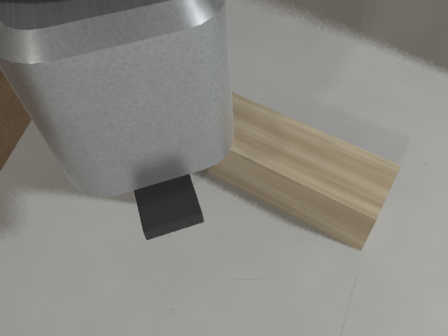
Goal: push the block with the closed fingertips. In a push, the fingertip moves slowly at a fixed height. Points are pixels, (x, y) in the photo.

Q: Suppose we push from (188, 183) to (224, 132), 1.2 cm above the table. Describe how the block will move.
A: It slides, and turns clockwise by about 25° (seen from above).
